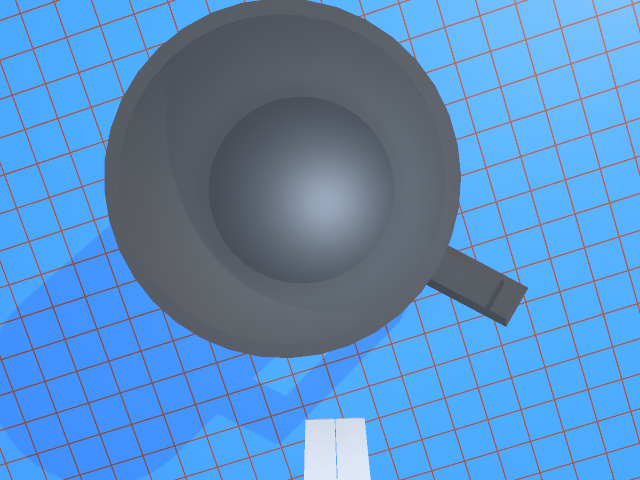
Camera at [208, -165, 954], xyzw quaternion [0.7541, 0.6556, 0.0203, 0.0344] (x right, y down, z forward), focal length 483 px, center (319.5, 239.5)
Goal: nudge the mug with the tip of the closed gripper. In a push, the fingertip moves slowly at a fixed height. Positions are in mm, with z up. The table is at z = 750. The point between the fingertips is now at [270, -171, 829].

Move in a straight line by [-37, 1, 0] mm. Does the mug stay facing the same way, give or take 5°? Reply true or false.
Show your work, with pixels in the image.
The push goes from [335, 433] to [320, 296].
In the image, it goes mostly up.
The center of mass is at [311, 197]. Projected to the push's height, it's at [306, 195].
The push's line passes through the center of mass.
Pushing up, through the center of mass, slides it with almost no turn.
Answer: true

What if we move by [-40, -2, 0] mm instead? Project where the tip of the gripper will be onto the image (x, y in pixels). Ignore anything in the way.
[305, 286]
